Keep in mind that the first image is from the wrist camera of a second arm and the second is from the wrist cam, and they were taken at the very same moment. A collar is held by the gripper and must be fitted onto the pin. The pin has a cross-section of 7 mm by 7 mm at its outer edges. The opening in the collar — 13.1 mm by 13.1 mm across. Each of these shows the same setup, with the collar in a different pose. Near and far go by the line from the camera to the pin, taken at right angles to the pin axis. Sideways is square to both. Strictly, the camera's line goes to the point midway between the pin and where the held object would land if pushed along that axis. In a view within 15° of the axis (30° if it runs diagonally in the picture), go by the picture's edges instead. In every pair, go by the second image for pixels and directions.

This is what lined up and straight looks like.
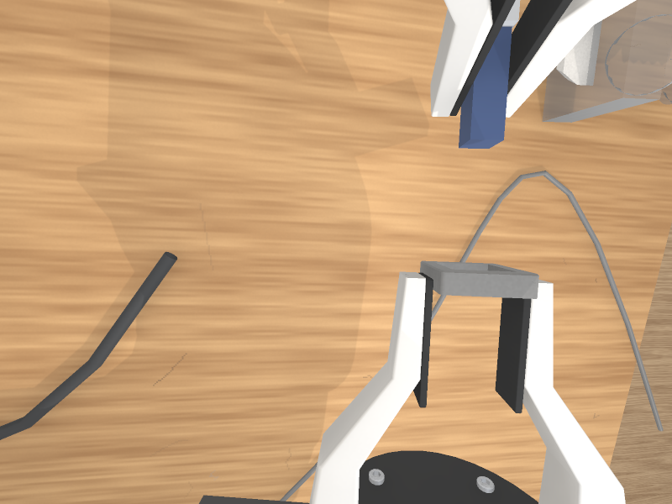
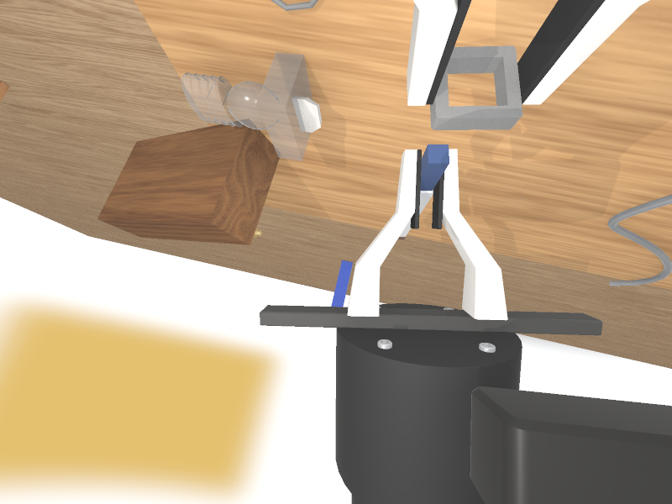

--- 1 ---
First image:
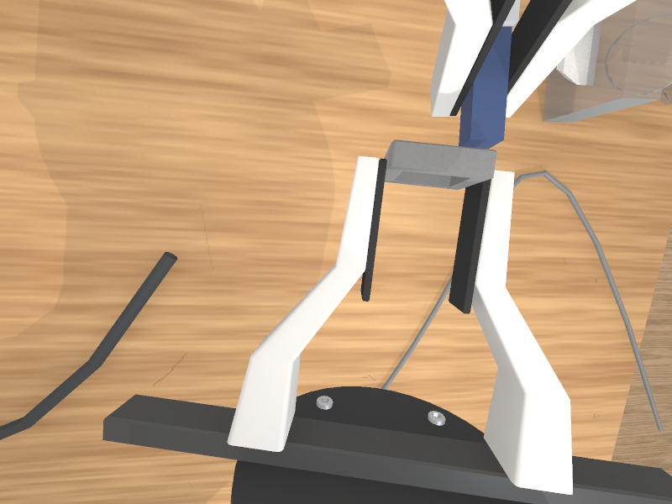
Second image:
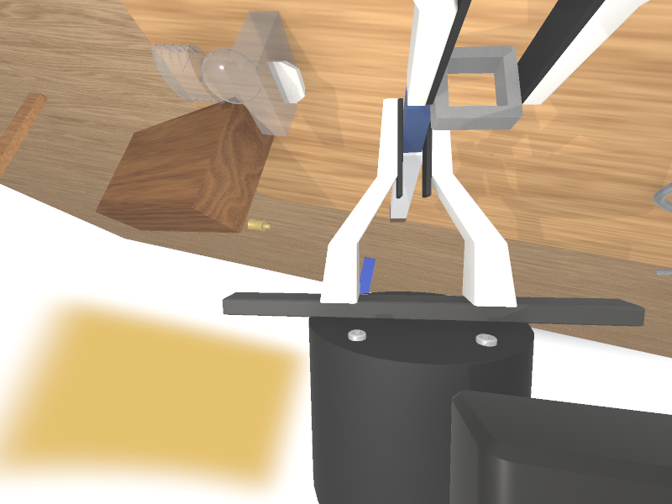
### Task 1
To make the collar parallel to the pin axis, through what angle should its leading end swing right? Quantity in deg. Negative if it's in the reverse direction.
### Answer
4
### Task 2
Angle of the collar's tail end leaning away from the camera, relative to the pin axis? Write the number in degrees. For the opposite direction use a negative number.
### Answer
2
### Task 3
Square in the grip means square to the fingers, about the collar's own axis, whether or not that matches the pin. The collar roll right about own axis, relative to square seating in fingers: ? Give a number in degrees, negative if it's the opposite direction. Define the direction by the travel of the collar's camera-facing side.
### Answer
0
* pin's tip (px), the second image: [419, 96]
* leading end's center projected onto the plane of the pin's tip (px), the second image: [464, 106]

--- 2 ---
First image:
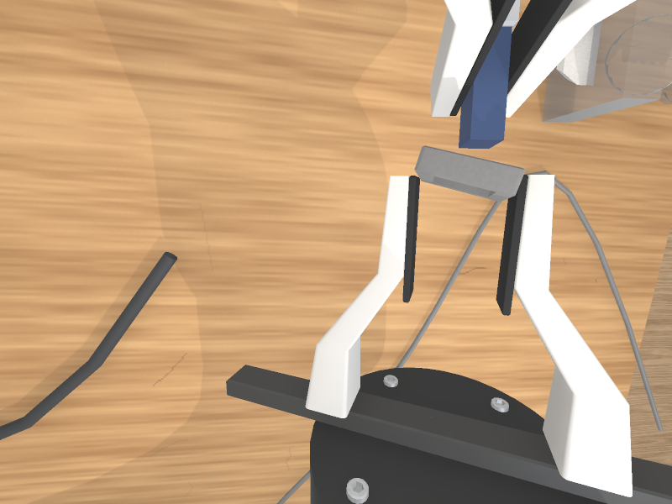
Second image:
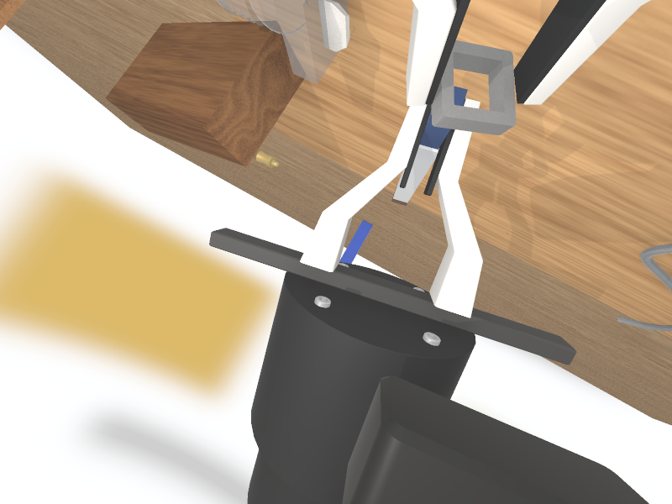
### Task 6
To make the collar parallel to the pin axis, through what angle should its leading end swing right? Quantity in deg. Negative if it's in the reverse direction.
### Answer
13
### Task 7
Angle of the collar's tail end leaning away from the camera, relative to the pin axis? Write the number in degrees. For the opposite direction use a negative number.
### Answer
9
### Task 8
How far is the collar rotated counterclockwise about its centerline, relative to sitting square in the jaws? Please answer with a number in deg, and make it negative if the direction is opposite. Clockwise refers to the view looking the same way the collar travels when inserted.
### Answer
0
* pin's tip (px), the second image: [451, 98]
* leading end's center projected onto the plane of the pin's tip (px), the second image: [459, 106]

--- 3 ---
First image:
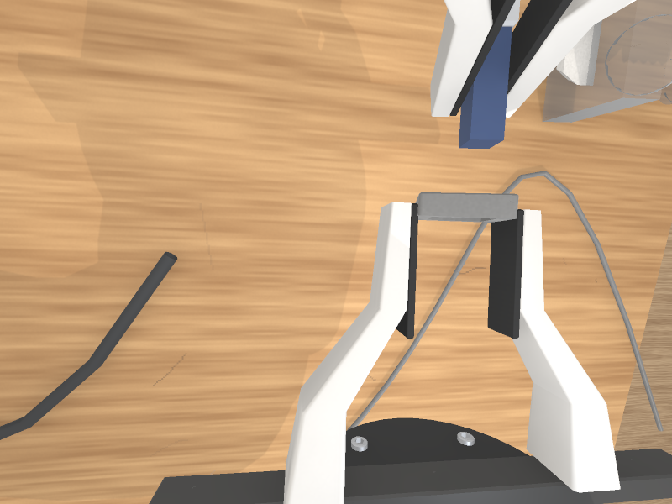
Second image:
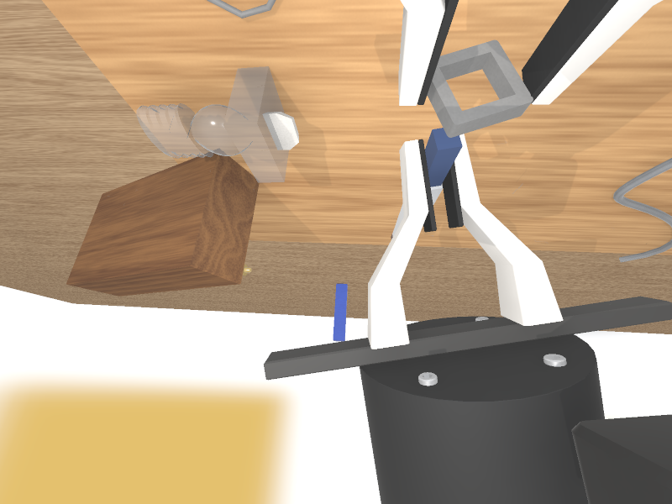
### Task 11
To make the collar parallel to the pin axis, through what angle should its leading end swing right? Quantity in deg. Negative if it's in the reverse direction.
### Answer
1
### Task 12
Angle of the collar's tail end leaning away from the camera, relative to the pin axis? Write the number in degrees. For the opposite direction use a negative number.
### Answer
0
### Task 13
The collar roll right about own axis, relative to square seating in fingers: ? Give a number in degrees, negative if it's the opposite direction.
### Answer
20
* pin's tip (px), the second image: [447, 137]
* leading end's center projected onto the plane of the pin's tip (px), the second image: [454, 127]

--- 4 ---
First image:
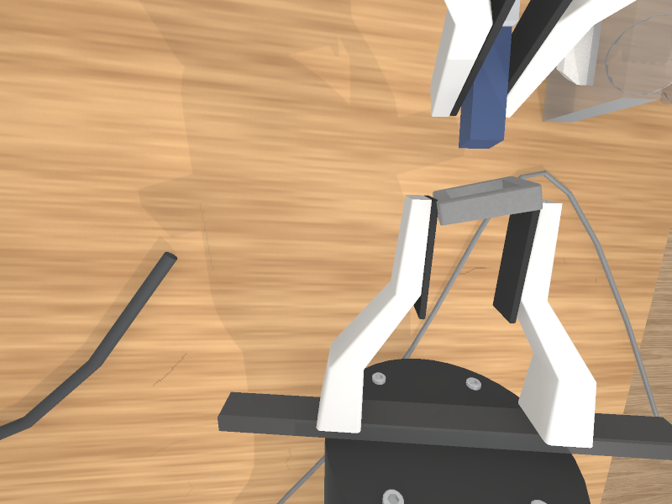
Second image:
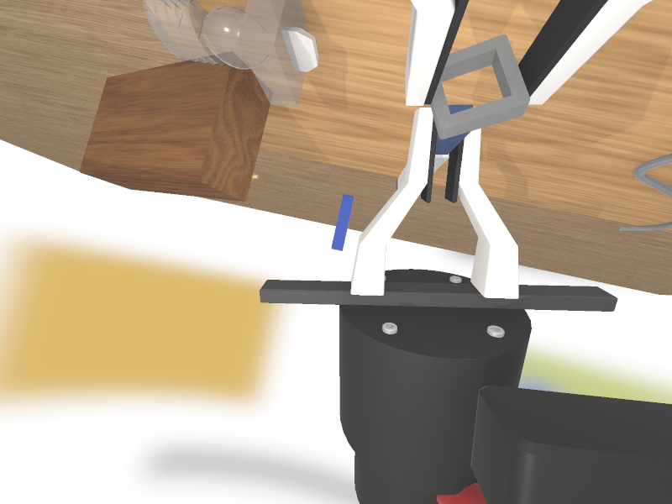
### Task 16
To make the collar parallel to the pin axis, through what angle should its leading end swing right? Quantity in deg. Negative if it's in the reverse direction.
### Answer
-14
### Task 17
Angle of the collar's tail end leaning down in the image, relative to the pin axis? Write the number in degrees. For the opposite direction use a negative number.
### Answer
-12
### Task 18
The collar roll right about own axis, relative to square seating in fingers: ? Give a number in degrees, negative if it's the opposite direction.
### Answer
11
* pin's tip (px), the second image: [460, 117]
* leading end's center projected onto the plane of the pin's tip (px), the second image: [457, 112]
